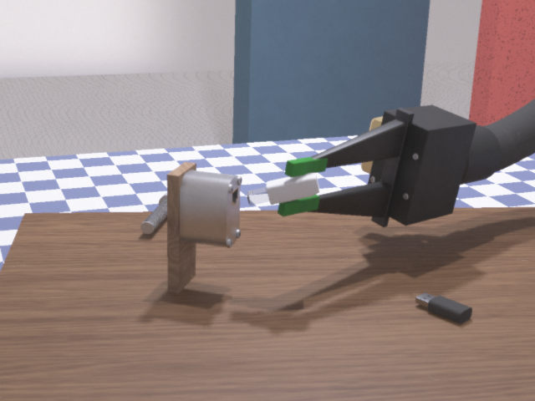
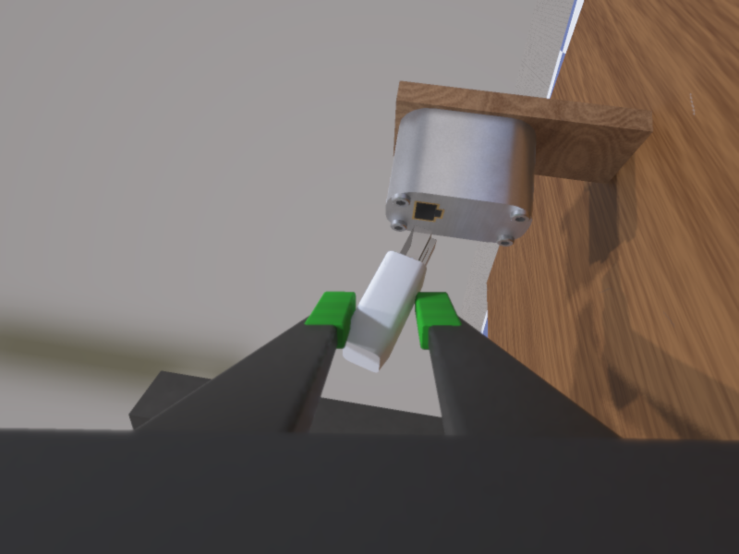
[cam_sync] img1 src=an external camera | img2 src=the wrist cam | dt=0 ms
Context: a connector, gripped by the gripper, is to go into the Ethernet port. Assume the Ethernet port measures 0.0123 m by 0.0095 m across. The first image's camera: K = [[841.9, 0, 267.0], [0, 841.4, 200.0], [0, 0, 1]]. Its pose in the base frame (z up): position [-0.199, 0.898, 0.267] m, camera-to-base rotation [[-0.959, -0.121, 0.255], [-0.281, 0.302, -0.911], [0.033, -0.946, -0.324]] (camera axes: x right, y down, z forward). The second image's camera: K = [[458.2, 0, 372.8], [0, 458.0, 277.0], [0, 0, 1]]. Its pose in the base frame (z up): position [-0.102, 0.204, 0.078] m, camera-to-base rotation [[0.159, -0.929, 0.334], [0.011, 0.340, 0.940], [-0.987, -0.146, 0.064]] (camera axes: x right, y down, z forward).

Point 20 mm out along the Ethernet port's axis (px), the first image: (261, 199)
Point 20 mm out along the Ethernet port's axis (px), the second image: (418, 262)
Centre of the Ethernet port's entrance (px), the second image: (425, 211)
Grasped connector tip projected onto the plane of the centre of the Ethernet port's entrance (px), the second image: (425, 212)
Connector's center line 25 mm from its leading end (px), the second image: (394, 291)
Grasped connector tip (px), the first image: (248, 197)
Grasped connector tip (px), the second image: (421, 238)
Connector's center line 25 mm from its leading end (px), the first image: (282, 190)

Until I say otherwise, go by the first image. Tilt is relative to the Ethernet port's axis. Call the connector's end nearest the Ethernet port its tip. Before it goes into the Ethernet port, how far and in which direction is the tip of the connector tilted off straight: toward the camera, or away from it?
8° toward the camera

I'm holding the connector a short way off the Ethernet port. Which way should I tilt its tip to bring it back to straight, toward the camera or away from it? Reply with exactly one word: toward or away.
away
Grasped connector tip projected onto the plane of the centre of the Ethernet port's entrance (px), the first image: (234, 196)
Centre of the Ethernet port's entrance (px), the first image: (234, 195)
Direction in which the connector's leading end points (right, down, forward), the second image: [0.41, -0.75, 0.52]
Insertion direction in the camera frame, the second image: [0.16, -0.93, 0.33]

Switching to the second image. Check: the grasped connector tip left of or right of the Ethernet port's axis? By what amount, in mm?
0.0 mm

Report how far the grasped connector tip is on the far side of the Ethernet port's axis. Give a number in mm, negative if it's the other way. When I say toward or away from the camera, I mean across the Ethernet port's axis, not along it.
+0.8
